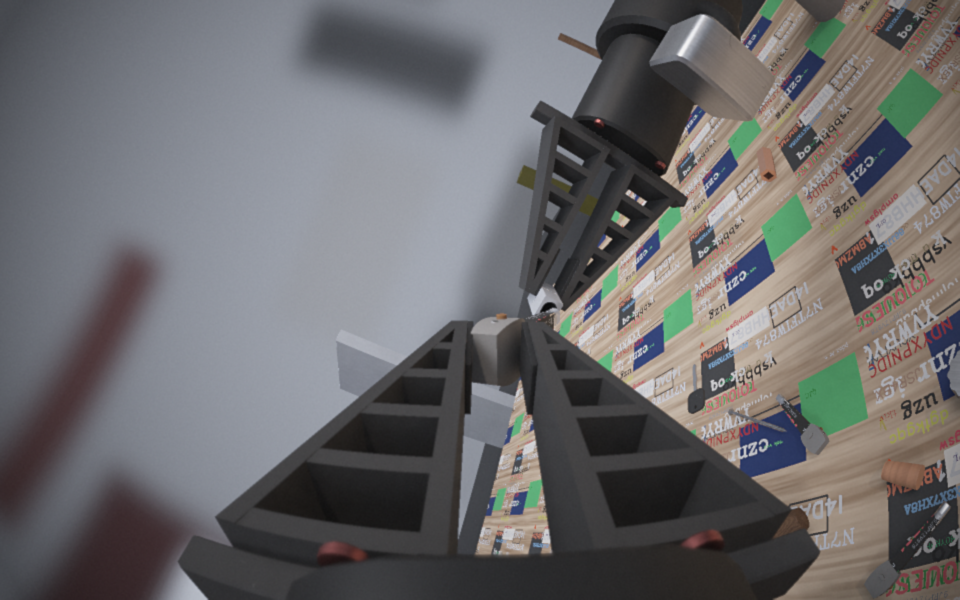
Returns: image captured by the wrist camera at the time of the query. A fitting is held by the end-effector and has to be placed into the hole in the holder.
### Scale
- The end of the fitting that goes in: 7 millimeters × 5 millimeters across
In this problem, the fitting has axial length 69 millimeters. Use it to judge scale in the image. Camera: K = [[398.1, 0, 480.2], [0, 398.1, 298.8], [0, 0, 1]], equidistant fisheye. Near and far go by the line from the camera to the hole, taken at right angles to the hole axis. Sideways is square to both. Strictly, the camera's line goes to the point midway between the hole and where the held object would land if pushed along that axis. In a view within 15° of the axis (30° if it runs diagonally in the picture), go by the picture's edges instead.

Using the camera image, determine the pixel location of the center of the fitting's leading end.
(554, 316)

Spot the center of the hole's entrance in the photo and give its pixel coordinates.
(548, 311)

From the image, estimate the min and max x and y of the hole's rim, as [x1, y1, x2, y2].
[540, 302, 556, 319]

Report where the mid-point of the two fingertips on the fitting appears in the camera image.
(496, 344)

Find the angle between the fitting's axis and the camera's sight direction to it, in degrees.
17.3

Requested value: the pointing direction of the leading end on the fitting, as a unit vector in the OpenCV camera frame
[0.43, -0.12, 0.90]

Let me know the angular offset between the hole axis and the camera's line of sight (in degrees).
23.8

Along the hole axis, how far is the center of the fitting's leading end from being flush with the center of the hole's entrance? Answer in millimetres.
4.1 mm

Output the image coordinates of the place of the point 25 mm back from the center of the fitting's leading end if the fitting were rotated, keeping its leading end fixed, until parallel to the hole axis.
(566, 343)

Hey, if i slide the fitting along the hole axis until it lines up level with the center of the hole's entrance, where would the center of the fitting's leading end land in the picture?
(552, 312)

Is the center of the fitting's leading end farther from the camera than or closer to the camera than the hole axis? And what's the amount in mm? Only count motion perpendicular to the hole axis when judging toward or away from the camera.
1.6 mm farther

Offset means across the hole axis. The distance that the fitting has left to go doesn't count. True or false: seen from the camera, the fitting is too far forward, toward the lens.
False

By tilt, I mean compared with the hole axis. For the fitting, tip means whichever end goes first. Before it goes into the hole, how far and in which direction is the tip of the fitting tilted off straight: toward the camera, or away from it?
22.2° away from the camera

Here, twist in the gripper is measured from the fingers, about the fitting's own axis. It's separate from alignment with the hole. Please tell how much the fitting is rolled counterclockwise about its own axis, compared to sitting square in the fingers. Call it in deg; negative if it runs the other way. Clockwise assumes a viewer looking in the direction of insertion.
+2.8

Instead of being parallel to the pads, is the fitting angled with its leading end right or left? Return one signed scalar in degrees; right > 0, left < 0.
+25.2

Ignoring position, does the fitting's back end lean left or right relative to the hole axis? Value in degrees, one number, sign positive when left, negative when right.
+17.4

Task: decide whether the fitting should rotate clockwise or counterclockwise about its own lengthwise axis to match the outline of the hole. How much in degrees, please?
30.8° clockwise
